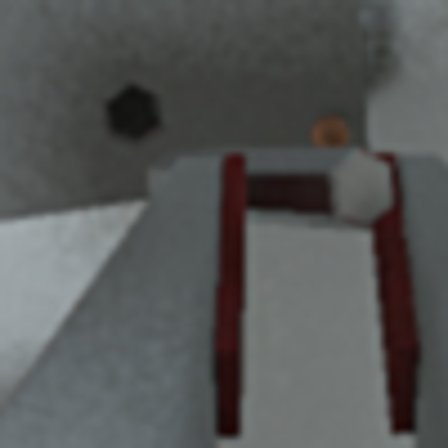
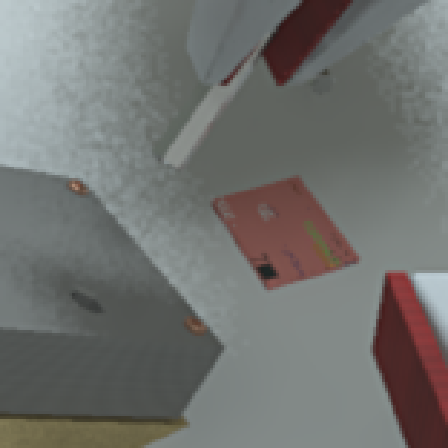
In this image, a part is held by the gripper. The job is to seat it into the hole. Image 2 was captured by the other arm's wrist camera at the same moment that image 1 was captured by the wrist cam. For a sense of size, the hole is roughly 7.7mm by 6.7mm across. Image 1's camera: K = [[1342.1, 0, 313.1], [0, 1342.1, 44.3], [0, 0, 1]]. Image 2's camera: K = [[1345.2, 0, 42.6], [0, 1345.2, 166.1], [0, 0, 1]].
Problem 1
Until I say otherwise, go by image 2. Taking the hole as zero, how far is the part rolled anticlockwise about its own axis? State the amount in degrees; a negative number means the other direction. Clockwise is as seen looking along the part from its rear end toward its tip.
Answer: -2
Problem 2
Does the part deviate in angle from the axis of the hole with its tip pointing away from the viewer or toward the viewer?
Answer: Toward
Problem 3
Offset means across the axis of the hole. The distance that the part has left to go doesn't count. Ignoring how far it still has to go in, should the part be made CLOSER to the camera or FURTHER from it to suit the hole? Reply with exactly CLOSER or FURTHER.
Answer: FURTHER
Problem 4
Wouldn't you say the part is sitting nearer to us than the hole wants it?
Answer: Yes
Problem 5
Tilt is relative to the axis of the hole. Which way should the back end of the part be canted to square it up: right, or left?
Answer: It should be canted left.
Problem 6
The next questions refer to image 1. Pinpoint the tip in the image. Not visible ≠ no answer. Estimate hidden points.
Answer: (173, 182)
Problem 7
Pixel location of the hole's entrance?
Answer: (135, 113)
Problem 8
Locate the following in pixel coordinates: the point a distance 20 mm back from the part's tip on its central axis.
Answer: (272, 186)
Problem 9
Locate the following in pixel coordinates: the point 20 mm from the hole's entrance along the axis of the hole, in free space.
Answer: (163, 151)
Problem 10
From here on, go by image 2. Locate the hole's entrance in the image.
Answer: (88, 300)
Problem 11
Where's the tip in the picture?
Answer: (164, 163)
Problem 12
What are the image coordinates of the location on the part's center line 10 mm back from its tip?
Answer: (195, 120)
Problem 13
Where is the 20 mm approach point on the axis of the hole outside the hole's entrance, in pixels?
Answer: (136, 219)
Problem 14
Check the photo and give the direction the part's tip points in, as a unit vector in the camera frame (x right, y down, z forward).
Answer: [-0.57, 0.82, 0.01]
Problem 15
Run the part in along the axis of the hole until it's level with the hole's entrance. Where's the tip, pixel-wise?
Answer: (83, 299)
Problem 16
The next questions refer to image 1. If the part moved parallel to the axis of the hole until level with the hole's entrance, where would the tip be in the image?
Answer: (126, 115)
